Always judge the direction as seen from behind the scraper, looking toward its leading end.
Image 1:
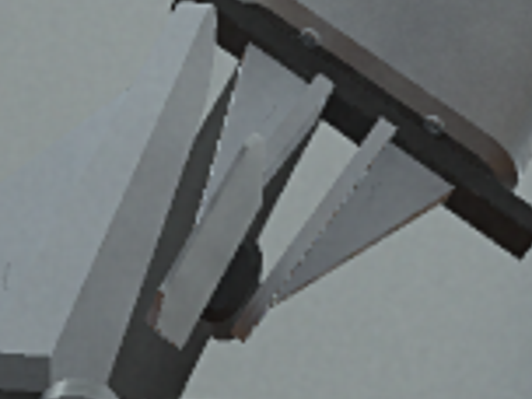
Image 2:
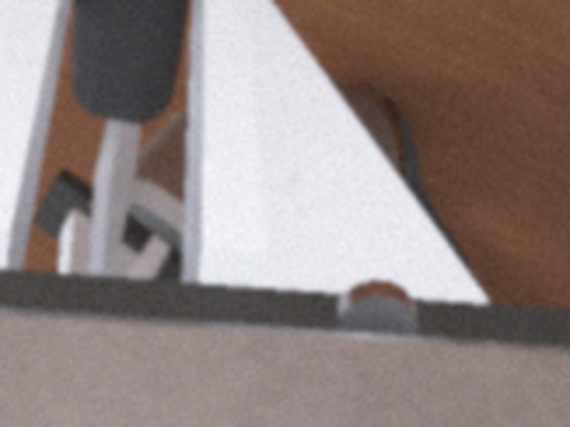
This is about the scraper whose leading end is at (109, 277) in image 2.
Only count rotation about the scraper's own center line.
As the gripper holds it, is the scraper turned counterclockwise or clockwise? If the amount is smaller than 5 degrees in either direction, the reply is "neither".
clockwise
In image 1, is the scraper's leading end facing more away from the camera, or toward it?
toward
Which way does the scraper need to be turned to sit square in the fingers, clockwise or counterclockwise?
counterclockwise
